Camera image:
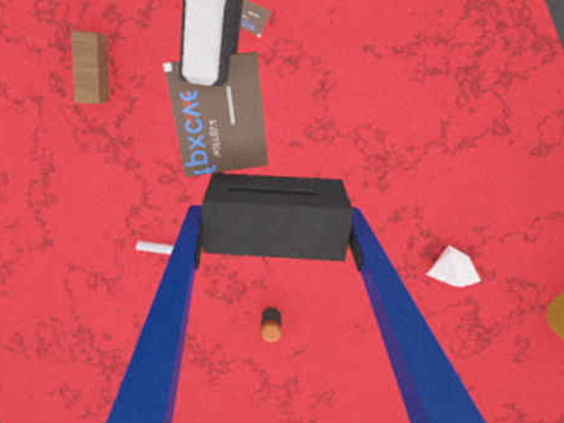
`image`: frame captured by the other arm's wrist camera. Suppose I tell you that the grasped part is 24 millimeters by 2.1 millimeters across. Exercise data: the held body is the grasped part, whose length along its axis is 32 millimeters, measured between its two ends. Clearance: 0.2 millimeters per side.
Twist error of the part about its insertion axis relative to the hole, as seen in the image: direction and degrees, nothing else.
counterclockwise 10°

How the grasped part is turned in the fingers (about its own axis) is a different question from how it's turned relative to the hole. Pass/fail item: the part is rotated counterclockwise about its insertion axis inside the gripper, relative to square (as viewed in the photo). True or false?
True

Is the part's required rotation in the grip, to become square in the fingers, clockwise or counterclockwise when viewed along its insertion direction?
Clockwise

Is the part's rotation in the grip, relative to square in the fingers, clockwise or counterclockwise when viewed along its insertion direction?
Counterclockwise

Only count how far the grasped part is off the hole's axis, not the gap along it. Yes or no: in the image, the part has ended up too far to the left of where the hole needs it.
Yes

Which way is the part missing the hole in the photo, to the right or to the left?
It's missing it to the left.

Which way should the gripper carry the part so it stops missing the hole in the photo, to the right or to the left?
It should carry it to the right.

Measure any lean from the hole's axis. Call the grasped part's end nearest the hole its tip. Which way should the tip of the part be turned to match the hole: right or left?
Left

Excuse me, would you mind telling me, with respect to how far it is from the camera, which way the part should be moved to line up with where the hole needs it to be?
Nearer the camera

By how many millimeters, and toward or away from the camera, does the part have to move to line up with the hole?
8 mm toward the camera.

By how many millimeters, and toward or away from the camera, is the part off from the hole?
8 mm away from the camera.
